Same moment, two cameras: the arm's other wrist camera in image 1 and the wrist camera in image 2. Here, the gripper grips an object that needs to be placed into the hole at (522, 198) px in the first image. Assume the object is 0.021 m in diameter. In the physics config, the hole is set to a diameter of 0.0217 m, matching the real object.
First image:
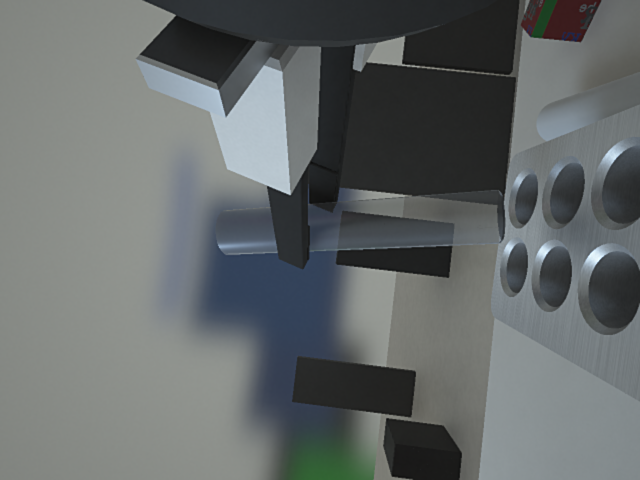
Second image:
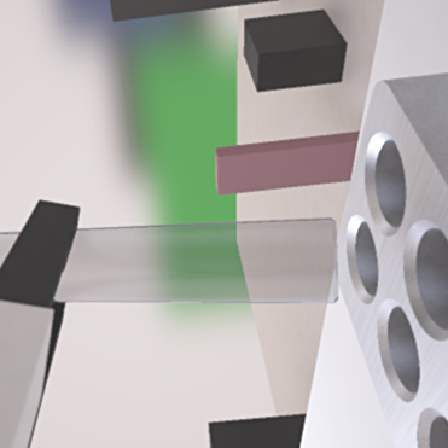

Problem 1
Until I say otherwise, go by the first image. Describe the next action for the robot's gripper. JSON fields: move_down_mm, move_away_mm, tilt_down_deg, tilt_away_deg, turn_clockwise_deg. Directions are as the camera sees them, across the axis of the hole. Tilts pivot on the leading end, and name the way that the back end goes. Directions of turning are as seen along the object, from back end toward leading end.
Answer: {"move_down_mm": -8.1, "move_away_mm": 15.3, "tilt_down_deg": -11, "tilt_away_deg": -13, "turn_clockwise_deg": 0}
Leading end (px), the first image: x=501, y=216
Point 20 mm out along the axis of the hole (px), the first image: x=474, y=193
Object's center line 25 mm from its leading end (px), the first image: x=434, y=220
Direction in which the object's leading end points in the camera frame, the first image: [0.96, -0.05, -0.28]
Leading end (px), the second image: x=337, y=260
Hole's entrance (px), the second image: x=383, y=184
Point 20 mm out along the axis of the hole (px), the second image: x=301, y=193
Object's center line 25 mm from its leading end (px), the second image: x=234, y=262
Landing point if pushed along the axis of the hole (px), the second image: x=394, y=254
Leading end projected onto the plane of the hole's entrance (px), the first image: x=536, y=220
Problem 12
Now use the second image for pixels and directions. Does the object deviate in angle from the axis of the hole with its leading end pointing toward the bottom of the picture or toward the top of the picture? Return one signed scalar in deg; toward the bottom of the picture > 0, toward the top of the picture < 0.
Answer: 4.1
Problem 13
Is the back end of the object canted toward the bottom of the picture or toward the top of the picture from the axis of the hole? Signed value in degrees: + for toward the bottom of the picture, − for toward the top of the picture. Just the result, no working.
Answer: -4.1
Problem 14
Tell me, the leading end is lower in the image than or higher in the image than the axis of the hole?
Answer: Lower
